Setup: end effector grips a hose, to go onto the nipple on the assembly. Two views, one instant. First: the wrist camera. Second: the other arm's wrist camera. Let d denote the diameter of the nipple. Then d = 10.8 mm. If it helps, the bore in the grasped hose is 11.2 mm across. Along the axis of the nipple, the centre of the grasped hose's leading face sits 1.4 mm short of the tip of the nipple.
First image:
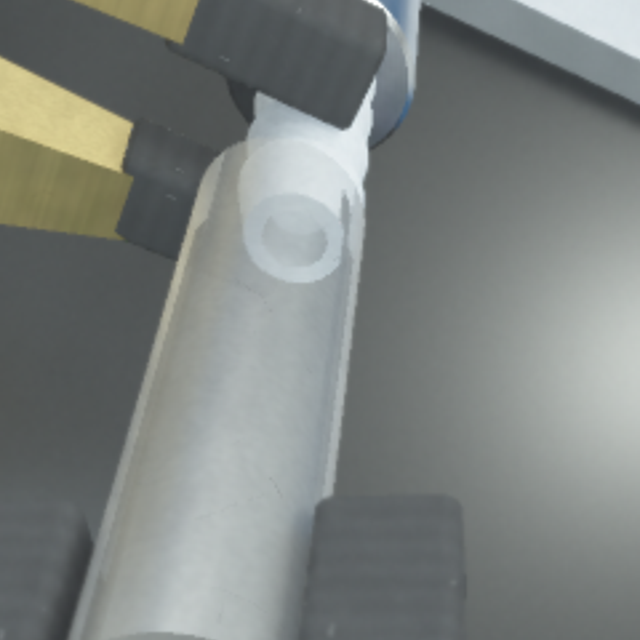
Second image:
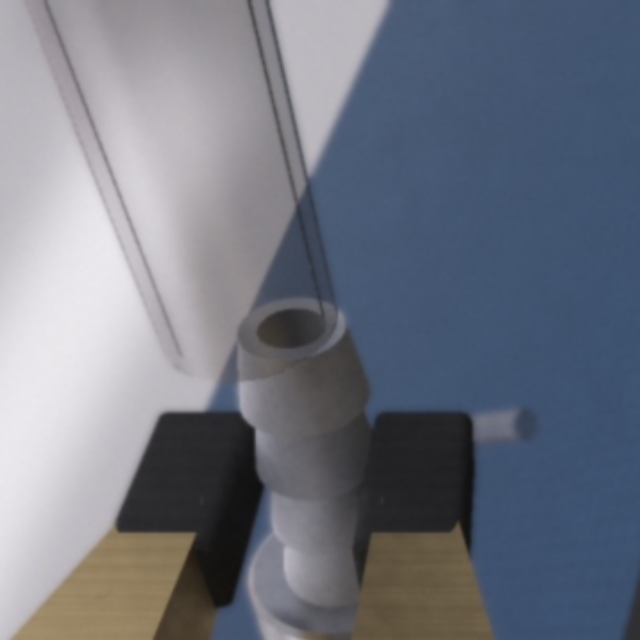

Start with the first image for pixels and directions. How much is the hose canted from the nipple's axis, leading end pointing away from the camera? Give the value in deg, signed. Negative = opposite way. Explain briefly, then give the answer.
If it were straight, the hose would be seen about 32° from end-on
It's seen about 30° from end-on
Its tail end leans 32 - 30 = 2° towards the camera, so its leading end points away from the camera
=> 2
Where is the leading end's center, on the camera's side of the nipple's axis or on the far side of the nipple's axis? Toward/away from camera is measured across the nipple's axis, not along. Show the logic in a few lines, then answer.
The first image: leading end at [282, 214], nipple at [294, 239]
The second image: leading end at [250, 327], nipple at [291, 327]
Let g be the gap along the axis, d the offset away from the first image's camera, and s the offset to the right in the first image
s ≈ -1.3 mm
In the first image it looks -1.7 mm out along the axis: 0.55 g + 0.84 d + 0.01 s = -1.7
In the second image it looks 0.5 mm out along the axis: 0.83 g - 0.03 d + 0.56 s = 0.5
Solving: g = 1.4 mm, d = -2.9 mm
=> Camera's side
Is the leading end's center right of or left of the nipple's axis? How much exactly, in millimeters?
1.3 mm left
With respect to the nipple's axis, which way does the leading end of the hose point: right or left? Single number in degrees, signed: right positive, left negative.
1
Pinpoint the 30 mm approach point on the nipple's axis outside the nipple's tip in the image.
[258, 480]
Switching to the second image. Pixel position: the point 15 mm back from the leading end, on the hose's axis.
[192, 137]
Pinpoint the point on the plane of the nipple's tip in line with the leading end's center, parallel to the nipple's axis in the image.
[254, 342]
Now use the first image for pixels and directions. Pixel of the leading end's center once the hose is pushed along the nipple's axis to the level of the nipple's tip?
[283, 204]
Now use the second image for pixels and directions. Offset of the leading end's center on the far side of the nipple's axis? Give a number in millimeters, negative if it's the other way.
-1.1
